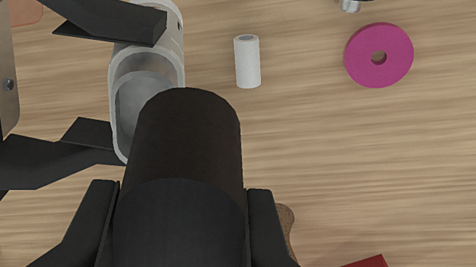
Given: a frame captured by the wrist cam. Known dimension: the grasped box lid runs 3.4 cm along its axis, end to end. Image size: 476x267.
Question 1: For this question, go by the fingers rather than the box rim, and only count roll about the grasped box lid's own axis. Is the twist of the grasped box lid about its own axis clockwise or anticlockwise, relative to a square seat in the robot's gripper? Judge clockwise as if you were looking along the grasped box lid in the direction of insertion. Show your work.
Across its leading end, its midline runs from (135, 151) to (235, 161)
Square in the fingers, that would run from (135, 153) to (235, 159)
So it's rolled about 3° clockwise
Final answer: clockwise
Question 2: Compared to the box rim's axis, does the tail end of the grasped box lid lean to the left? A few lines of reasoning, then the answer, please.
Leading end at (185, 156)
30 mm back along its center line: (177, 244)
If it were straight, that would be at (188, 241)
The difference has a component of 11.5 px to the left
At about 5.27 px/mm, that's 11.5 / 5.27 = 2.2 mm
Its tail end leans asin(2.2 / 30) = 4° that way, so its leading end points to the right
Final answer: yes
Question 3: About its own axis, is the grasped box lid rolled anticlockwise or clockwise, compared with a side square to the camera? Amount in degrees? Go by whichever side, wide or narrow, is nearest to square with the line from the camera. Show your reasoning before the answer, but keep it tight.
Across its leading end, its midline runs from (135, 151) to (235, 161)
Square to the camera, that would run from (135, 152) to (235, 161)
So it's rolled about 1° clockwise
Final answer: 1 deg clockwise
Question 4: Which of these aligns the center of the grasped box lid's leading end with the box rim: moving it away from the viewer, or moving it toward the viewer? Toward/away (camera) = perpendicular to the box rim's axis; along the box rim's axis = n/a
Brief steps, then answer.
Leading end at (185, 156), box rim at (144, 122)
Gap along the axis ≈ 29.4 mm
Pushed straight on, it lands at (183, 100)
Its miss has a component of 22.7 px toward the viewer
Scale that way ≈ 3.16 px/mm
Offset = 22.7 / 3.16 = 7.2 mm
Final answer: away
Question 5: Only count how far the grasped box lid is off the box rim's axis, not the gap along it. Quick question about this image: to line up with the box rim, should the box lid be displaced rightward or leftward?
It should be displaced leftward.
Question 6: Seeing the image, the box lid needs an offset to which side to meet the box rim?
The left
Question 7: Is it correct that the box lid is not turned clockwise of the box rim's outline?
No
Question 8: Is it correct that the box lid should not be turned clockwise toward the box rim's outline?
Yes
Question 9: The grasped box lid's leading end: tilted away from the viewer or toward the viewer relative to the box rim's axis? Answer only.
toward
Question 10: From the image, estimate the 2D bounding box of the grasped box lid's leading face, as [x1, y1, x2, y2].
[134, 86, 240, 216]
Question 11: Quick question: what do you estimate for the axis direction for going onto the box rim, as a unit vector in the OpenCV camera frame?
[-0.02, -0.54, 0.84]
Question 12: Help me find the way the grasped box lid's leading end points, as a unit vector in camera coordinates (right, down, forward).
[0.05, -0.57, 0.82]
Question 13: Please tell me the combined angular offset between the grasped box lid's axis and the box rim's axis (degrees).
5
